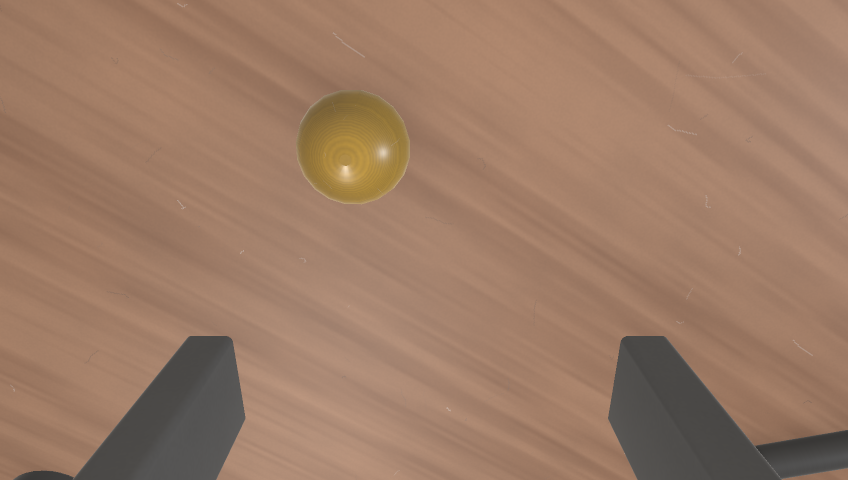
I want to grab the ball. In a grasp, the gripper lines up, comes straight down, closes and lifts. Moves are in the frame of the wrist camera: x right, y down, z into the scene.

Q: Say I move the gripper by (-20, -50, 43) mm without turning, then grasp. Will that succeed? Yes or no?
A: Yes

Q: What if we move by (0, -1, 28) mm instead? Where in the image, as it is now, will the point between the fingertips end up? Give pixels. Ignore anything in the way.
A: (425, 348)

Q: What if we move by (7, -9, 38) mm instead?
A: (448, 313)
